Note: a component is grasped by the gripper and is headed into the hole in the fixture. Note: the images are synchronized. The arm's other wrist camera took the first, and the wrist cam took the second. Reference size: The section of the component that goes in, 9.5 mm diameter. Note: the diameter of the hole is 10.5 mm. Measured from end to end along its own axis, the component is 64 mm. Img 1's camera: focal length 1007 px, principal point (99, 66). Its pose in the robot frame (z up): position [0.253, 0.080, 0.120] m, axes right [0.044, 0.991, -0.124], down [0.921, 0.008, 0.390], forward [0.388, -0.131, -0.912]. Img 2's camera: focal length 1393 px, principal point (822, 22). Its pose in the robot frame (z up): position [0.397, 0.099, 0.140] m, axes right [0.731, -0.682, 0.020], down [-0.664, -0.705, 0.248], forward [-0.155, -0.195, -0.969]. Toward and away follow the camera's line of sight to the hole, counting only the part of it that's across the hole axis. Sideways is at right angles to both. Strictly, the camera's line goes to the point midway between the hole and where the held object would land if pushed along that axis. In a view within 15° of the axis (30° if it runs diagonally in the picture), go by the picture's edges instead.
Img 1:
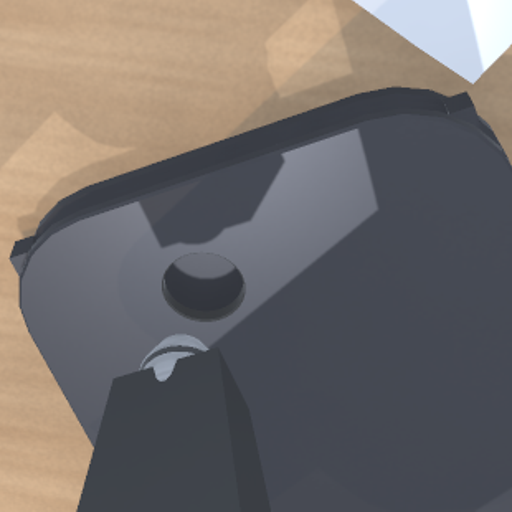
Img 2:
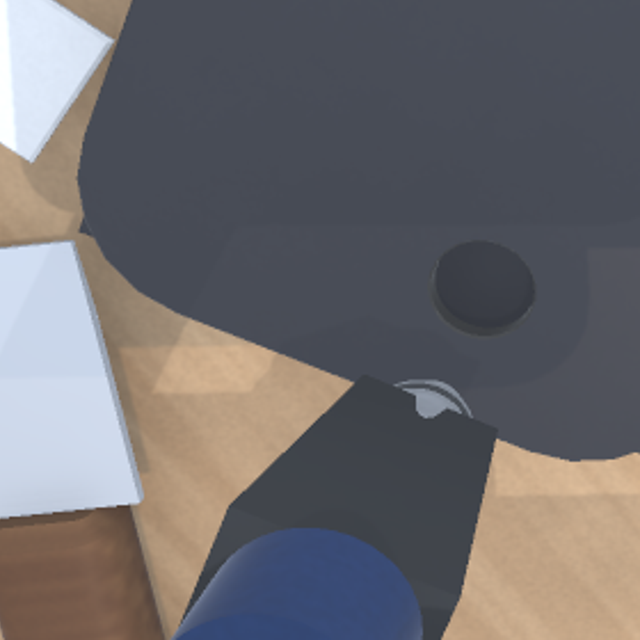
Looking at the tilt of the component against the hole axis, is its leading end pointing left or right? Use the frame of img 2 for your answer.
right
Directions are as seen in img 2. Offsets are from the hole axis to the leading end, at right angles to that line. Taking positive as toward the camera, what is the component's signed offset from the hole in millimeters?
-4 mm
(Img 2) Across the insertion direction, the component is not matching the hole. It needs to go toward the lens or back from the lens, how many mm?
Toward the lens, 4 mm.
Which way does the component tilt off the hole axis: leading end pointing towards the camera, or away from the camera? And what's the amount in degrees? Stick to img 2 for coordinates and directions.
away, 2°
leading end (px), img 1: (181, 355)
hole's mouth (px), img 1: (203, 287)
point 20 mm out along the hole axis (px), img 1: (198, 392)
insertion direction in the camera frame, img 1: [0.12, -0.39, 0.91]
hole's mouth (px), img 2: (482, 290)
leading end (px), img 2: (431, 410)
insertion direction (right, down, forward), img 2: [-0.02, -0.25, 0.97]
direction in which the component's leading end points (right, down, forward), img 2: [-0.01, -0.21, 0.98]
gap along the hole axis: 18 mm
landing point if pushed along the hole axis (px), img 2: (474, 321)
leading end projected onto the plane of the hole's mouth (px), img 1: (188, 267)
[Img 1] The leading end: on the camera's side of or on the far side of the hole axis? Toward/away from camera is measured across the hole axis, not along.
camera's side
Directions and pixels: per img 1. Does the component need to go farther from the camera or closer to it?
Farther from the camera, by 3 mm.
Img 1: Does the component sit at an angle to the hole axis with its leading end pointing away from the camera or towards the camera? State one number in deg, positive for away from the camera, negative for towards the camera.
-1
